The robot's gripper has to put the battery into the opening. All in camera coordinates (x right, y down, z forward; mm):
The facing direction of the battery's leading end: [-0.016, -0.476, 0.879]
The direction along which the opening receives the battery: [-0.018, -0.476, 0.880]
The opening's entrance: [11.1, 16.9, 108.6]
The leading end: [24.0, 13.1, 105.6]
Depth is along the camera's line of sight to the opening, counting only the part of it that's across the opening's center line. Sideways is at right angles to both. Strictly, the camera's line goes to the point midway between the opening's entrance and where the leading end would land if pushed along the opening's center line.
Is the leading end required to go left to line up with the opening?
yes
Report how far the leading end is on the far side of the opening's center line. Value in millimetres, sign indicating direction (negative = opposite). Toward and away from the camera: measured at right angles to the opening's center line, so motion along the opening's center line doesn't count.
-0.9
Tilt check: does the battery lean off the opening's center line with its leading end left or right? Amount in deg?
0.1 degrees right
